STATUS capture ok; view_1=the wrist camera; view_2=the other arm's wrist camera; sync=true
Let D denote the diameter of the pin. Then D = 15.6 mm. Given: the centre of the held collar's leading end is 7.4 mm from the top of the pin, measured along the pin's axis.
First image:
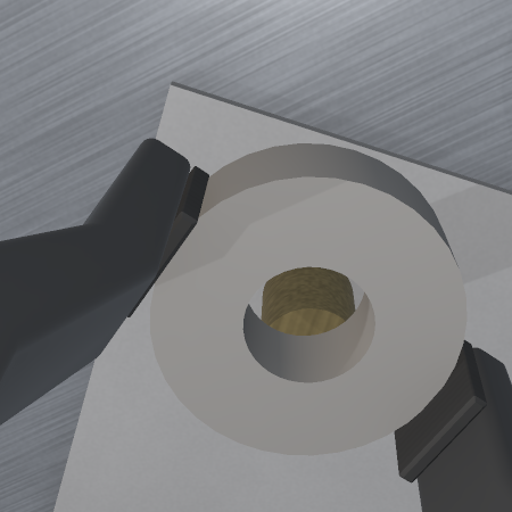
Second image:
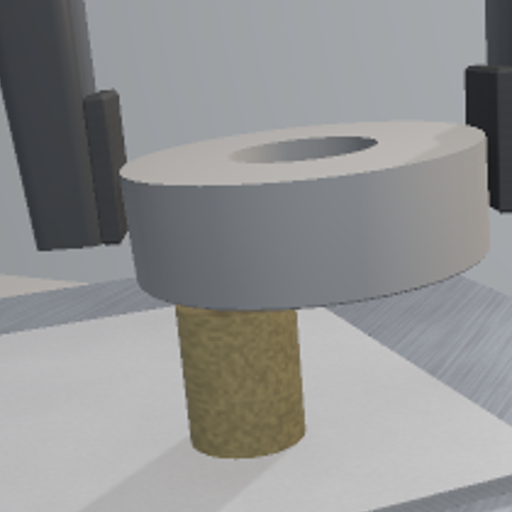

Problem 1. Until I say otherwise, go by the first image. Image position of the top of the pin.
[309, 353]
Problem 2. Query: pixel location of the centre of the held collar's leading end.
[305, 282]
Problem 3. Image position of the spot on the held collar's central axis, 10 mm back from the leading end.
[308, 316]
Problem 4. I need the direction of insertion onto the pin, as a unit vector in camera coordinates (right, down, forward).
[-0.01, -0.46, 0.89]
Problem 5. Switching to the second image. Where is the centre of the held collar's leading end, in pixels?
[313, 258]
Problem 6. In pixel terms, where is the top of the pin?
[235, 298]
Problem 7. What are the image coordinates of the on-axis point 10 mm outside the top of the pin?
[227, 222]
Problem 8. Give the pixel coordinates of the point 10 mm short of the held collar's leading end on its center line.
[304, 172]
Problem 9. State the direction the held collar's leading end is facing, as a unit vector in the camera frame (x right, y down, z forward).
[0.09, 0.93, 0.35]
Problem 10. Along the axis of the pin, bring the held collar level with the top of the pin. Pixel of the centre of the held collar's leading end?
[318, 319]
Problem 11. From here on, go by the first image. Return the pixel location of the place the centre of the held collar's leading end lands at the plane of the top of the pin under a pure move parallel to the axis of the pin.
[304, 261]
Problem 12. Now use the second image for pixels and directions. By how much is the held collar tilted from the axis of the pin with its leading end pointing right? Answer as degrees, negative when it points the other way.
2
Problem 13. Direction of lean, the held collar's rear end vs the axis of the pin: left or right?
Left
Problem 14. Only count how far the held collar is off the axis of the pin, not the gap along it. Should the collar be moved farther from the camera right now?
Yes
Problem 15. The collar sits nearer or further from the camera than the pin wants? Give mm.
Nearer, 11.9 mm.
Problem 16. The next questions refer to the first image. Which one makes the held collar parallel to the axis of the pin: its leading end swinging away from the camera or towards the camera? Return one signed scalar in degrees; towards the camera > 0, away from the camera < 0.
-1
